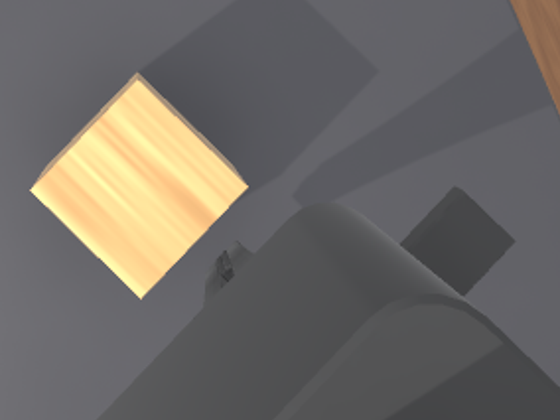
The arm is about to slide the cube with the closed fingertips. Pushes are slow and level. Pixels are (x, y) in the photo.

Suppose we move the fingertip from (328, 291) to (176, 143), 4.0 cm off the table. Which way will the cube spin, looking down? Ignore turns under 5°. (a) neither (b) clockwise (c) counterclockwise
c
